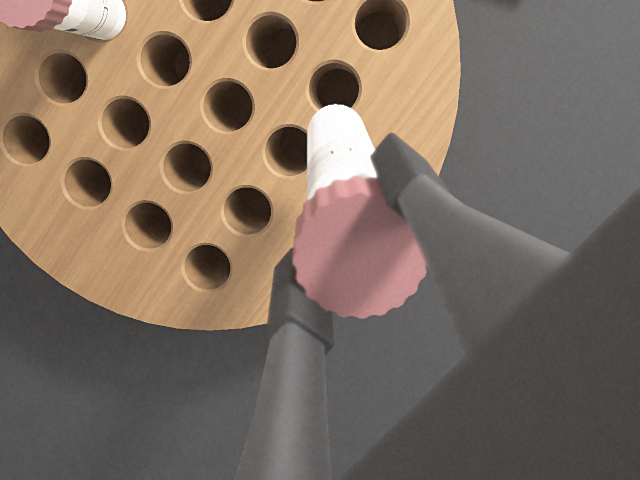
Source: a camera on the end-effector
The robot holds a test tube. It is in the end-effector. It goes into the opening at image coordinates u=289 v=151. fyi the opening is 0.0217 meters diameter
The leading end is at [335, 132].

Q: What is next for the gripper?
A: Tilt the test tube's back end 4.4° left and 8.5° up in the image, pivoting on its leading end. Move the test tube 21.8 mm left and 10.3 mm down in the image. Then guide it straight in.
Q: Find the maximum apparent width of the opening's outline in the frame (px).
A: 50
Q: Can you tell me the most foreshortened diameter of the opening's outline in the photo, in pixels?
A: 48
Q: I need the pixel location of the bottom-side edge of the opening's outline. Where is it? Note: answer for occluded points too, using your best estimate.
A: [289, 176]
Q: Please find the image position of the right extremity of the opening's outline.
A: [313, 151]
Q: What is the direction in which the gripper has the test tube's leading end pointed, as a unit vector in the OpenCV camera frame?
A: [-0.02, -0.36, 0.93]
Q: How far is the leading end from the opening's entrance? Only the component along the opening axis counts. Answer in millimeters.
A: Hard to tell when looking along the axis: about 30 to 59 mm. A side view would help.
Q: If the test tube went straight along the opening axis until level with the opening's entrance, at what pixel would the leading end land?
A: [339, 128]
